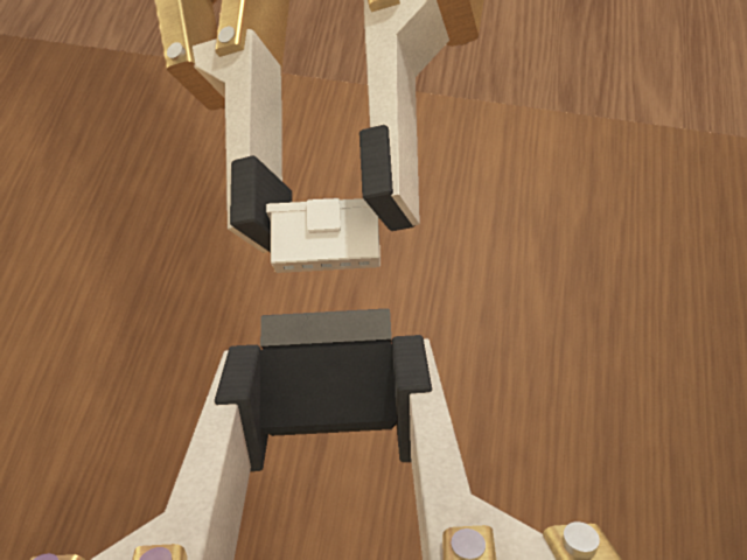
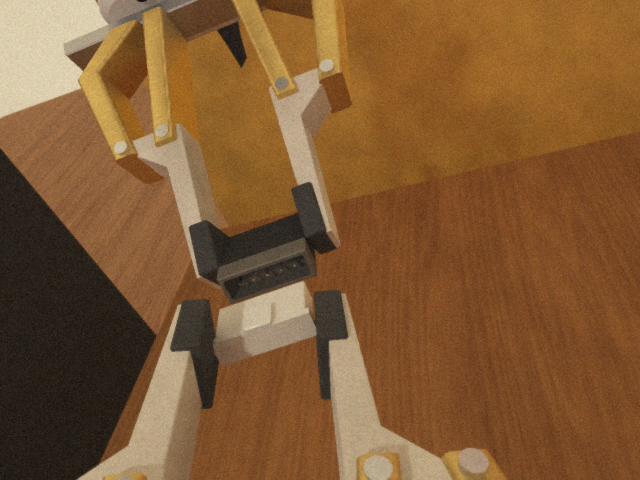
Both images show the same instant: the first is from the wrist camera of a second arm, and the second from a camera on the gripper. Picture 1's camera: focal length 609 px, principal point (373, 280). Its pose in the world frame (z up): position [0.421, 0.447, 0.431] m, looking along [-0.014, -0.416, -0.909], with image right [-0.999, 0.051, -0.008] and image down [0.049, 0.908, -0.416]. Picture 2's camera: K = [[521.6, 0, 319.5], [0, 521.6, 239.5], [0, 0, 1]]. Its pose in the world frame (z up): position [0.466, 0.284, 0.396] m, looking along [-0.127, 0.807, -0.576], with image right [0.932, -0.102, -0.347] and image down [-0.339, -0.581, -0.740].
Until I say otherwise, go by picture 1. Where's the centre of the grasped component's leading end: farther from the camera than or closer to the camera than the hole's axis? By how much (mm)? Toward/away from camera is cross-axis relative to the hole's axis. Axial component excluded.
farther, 0.1 mm
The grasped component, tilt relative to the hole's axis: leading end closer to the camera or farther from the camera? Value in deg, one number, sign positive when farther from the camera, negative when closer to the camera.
0
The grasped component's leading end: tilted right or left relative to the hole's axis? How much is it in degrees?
0 deg
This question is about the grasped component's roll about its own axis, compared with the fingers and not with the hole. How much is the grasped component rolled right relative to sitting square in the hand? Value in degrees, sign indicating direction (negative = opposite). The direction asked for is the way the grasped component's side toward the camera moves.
18
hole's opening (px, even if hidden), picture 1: (327, 317)
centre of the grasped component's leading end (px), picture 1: (326, 265)
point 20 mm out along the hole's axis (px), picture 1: (325, 232)
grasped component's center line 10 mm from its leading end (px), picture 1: (325, 224)
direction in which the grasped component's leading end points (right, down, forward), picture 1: [0.05, 0.94, -0.32]
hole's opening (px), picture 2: (267, 278)
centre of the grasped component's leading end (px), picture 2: (265, 304)
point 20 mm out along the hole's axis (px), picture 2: (265, 323)
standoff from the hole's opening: 12.0 mm
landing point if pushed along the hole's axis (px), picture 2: (266, 278)
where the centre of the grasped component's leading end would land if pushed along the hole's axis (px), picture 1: (328, 317)
